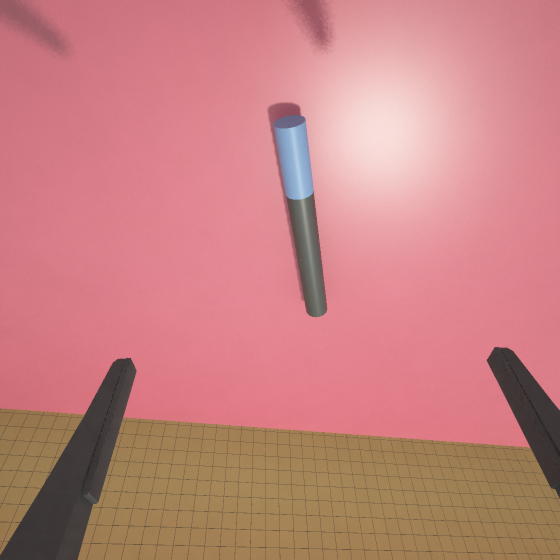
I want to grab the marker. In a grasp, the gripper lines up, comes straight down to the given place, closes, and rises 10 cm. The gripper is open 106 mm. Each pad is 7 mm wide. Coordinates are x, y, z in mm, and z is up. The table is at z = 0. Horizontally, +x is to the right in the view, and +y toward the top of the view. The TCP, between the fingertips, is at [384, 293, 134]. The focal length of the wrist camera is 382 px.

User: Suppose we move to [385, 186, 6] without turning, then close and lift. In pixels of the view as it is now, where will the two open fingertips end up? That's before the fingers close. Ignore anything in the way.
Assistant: [218, 301] and [362, 297]

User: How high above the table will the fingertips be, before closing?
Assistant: 6 mm

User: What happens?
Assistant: It's held firmly, and lifts cleanly.
